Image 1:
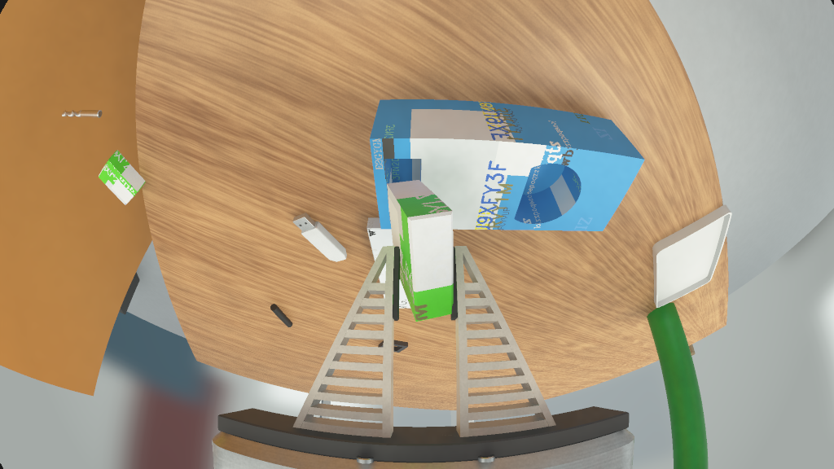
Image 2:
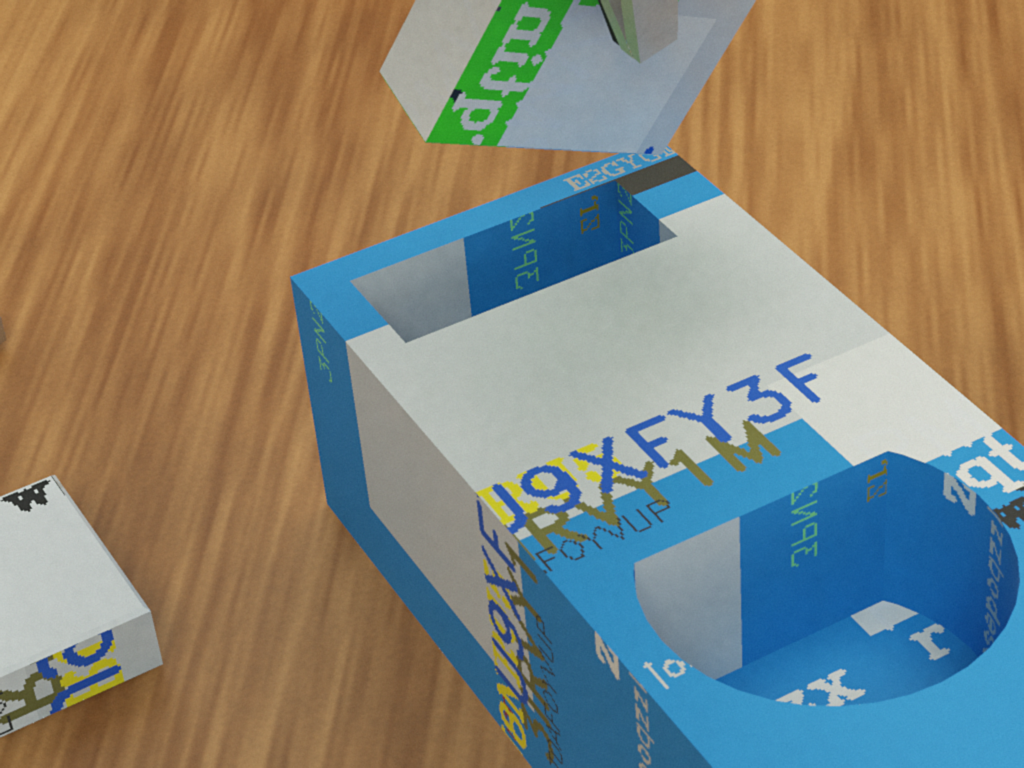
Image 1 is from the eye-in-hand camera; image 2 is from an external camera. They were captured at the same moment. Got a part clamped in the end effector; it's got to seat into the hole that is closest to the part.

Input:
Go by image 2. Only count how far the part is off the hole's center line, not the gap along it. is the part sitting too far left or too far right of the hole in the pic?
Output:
too far right
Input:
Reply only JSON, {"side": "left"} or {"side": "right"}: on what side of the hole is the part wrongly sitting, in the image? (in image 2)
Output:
{"side": "right"}
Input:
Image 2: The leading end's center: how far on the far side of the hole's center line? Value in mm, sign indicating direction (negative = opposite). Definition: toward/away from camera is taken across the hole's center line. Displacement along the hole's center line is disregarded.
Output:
-0.6
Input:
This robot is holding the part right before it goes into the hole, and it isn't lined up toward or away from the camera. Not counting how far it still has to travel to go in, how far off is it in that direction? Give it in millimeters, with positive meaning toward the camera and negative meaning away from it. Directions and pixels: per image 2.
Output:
+0.6 mm
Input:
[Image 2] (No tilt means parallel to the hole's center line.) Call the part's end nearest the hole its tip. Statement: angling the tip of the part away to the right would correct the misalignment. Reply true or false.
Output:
true
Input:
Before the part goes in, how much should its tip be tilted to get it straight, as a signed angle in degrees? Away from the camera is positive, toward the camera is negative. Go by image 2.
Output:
-1.7°
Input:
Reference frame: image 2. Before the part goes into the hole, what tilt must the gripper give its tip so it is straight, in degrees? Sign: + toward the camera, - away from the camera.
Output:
+1.7°
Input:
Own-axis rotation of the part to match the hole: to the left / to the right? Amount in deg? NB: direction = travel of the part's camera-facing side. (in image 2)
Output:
Left, 0.5°
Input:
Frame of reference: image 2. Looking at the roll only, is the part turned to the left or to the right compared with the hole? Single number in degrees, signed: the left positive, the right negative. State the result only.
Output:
-0.5
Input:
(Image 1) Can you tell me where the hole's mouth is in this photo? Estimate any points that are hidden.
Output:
(404, 193)
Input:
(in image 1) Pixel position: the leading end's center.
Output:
(406, 224)
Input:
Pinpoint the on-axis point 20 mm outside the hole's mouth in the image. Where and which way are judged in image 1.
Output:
(402, 225)
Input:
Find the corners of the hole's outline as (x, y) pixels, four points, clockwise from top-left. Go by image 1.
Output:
(384, 158), (421, 158), (420, 221), (390, 221)
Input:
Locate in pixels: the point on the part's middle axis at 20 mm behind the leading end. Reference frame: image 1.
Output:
(418, 245)
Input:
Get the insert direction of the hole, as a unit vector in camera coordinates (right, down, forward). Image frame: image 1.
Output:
[0.00, -0.78, 0.63]
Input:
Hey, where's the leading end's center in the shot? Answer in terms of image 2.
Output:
(521, 118)
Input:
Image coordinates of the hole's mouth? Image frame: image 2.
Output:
(514, 258)
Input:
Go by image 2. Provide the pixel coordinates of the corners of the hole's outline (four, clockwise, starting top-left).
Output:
(349, 280), (614, 180), (677, 236), (405, 343)
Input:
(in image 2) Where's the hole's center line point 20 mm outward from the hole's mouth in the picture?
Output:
(502, 123)
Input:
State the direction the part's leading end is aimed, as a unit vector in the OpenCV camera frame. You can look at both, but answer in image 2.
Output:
[-0.43, 0.70, 0.57]
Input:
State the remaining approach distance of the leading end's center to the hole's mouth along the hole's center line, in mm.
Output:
20.9 mm
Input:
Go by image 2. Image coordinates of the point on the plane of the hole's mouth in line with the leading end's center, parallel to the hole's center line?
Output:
(533, 259)
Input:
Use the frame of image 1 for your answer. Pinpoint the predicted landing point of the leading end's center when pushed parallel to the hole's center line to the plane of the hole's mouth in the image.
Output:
(407, 190)
